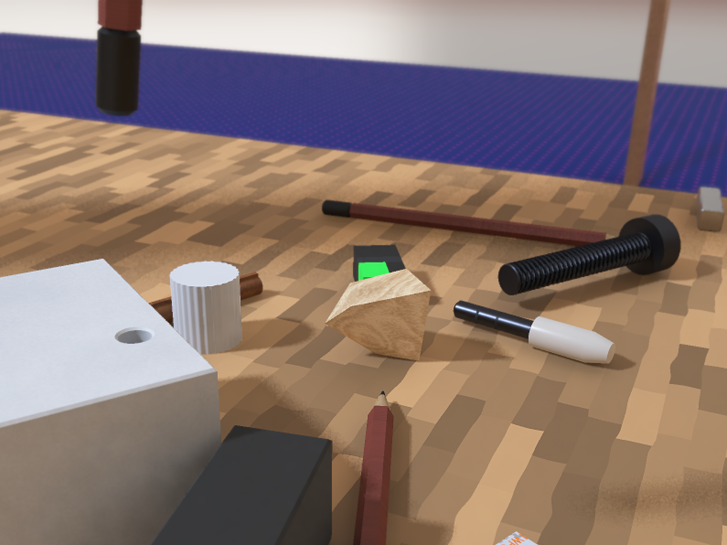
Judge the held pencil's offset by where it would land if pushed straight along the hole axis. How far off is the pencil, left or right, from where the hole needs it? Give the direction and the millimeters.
0.9 mm right
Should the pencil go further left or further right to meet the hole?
left
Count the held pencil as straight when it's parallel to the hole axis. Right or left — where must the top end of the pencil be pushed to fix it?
It must be pushed to the left.
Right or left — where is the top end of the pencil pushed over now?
It is pushed over to the right.
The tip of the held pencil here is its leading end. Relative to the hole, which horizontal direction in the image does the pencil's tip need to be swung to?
Right
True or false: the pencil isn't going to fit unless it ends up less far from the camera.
False
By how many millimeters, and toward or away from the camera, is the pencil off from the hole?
27.1 mm toward the camera.
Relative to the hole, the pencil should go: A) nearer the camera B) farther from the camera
B
